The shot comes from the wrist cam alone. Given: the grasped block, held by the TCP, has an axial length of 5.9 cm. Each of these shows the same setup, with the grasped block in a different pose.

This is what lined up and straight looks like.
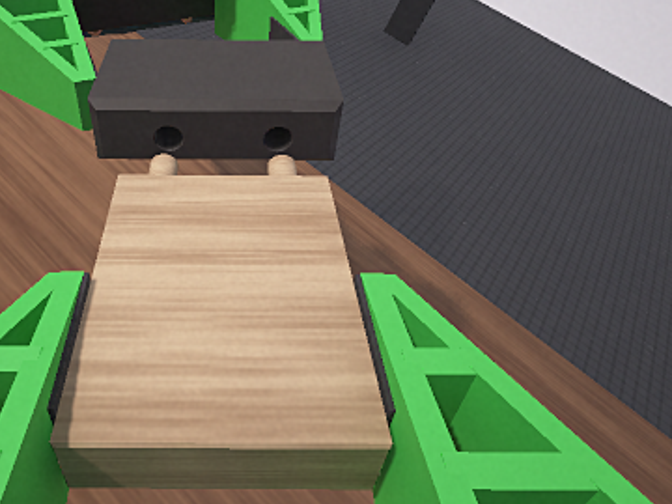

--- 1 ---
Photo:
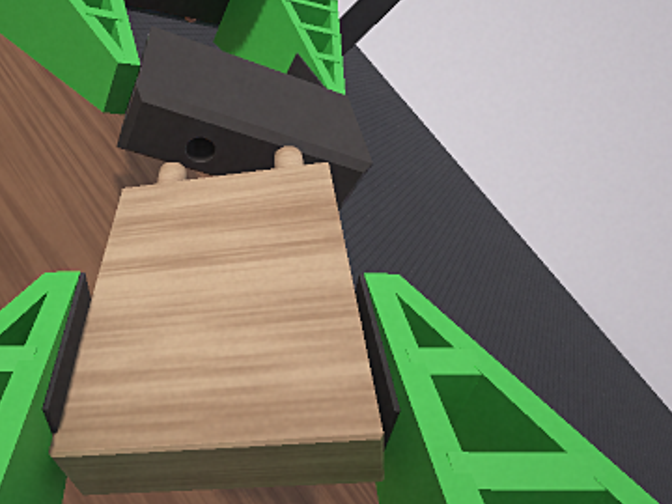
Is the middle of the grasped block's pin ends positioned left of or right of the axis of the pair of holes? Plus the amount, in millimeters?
Left, 4.6 mm
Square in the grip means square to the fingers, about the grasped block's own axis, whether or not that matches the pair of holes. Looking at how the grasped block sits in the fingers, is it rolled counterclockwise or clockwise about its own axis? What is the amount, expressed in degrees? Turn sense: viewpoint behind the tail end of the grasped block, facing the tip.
Counterclockwise, 11°
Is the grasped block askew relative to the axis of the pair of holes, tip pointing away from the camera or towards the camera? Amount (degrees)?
0°
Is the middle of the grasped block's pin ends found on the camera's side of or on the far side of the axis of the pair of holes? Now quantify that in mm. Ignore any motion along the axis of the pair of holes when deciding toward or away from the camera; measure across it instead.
Camera's side, 4.8 mm
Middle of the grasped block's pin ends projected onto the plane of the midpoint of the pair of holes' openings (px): (229, 149)
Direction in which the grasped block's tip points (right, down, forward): [0.03, -0.61, 0.79]
